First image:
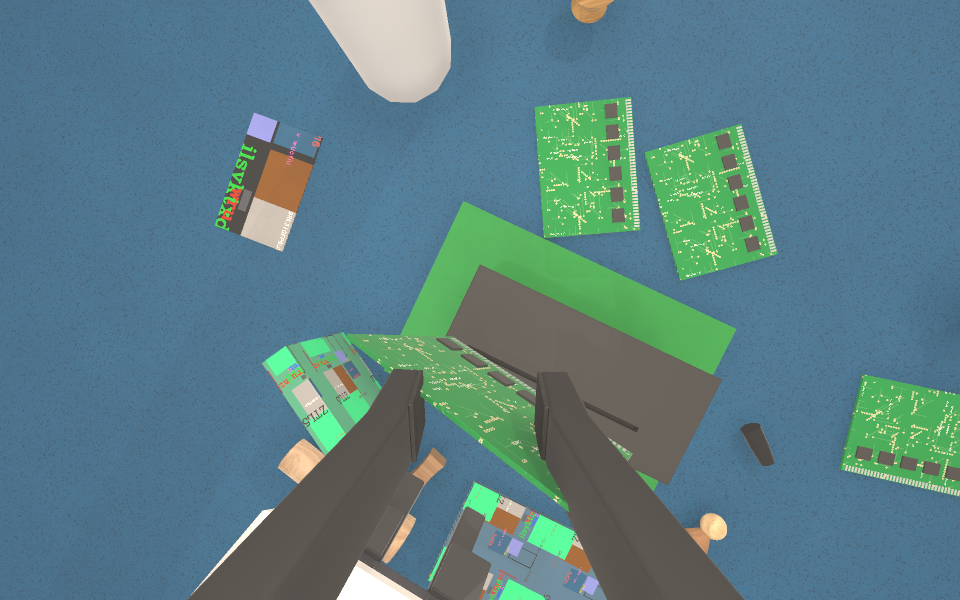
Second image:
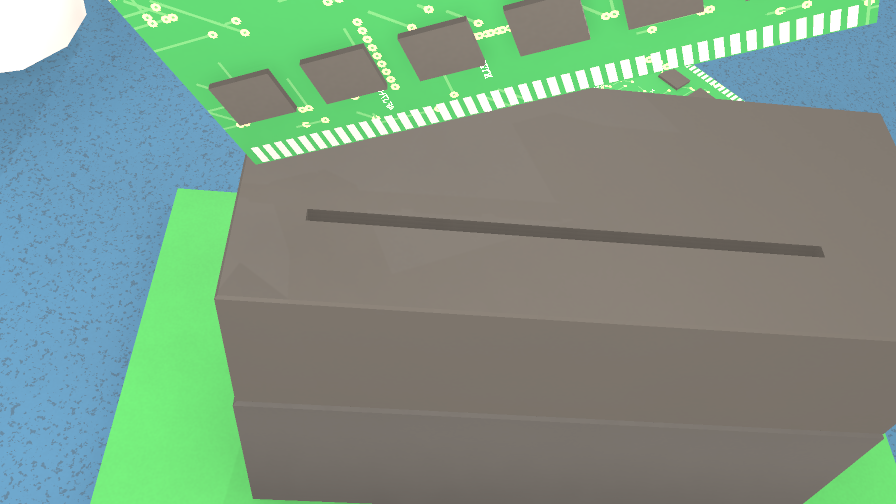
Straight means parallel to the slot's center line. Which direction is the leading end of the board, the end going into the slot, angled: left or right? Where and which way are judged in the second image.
right
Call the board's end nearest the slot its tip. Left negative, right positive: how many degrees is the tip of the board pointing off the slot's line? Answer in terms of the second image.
23.0°
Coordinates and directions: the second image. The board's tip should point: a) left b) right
a
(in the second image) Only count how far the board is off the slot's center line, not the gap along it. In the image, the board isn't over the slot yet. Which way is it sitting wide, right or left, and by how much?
Left, 12 mm
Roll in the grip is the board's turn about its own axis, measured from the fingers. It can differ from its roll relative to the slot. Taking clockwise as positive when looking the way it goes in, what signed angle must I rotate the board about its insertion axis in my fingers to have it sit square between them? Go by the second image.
-27.7°
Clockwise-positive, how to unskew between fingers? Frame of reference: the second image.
-27.7°
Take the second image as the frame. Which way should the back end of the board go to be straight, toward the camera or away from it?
Away from the camera, by 13.4°.
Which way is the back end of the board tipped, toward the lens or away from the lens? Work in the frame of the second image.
Toward the lens
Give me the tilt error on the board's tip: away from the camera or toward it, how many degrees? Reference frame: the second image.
Away from the camera, 13.4°
